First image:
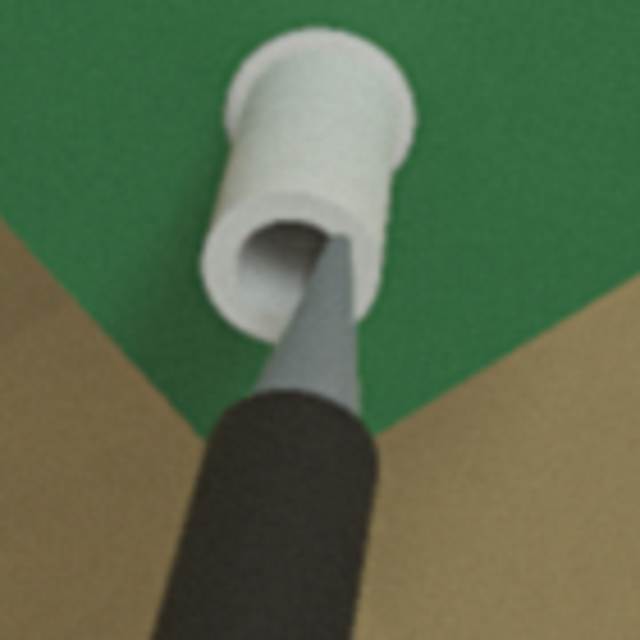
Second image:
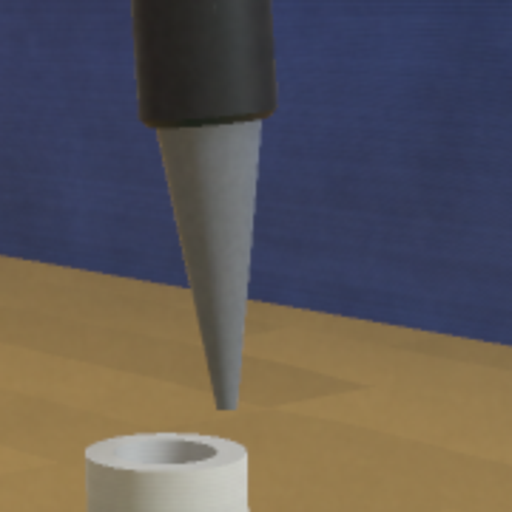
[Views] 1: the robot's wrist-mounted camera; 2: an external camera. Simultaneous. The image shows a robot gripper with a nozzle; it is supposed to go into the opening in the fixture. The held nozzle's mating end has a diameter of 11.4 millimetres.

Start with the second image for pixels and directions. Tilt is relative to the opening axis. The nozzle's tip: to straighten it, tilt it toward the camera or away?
Away, by 3°.

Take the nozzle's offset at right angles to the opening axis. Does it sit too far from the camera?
No.

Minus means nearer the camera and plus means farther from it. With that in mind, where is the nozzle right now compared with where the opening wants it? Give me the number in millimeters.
-5.7 mm

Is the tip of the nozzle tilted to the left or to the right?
The tip is tilted to the right.

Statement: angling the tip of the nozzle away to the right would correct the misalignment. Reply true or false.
false

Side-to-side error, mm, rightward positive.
7.0 mm
